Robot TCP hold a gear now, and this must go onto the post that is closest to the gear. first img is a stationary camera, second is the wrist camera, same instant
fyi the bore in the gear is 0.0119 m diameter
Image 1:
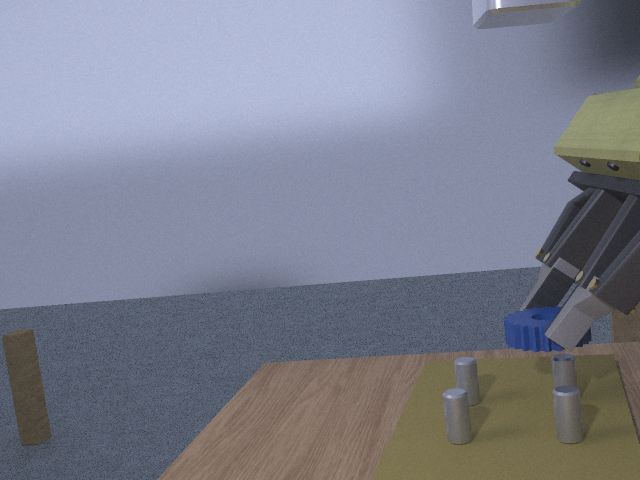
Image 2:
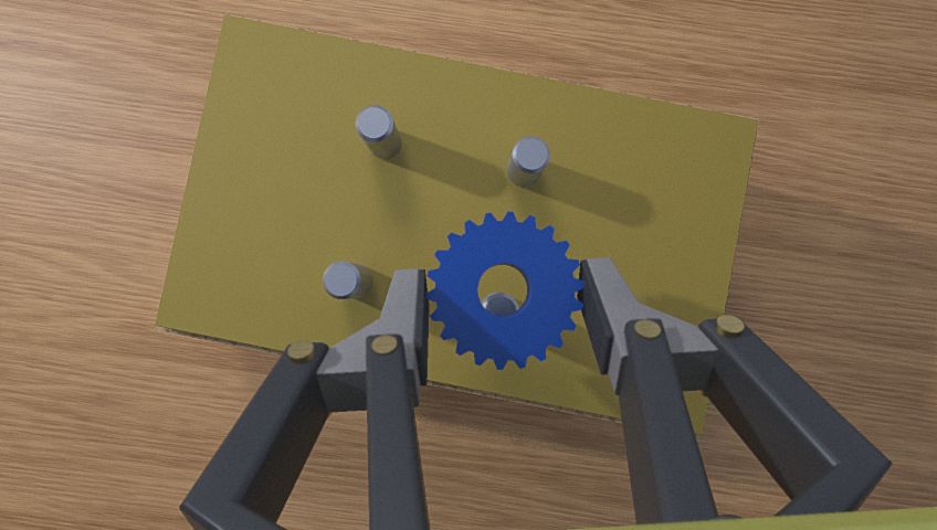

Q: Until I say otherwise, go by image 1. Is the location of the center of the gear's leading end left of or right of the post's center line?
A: Left
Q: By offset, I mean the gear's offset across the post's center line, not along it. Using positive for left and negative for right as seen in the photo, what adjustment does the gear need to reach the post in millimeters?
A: -5.5 mm
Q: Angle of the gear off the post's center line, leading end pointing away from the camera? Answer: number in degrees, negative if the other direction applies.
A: 0.0
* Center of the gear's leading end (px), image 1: x=548, y=340
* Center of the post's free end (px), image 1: x=563, y=356
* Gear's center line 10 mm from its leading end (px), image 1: x=546, y=317
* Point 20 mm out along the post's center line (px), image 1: x=559, y=309
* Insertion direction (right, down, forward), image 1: [0.12, 0.98, 0.13]
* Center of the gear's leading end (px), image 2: x=502, y=289
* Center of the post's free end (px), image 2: x=500, y=312
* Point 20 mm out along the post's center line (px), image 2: x=506, y=316
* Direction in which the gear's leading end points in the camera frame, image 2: [0.00, 0.04, 1.00]
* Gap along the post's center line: 7.5 mm
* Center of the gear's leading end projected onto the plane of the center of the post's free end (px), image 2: x=500, y=289
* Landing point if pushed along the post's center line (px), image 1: x=549, y=357
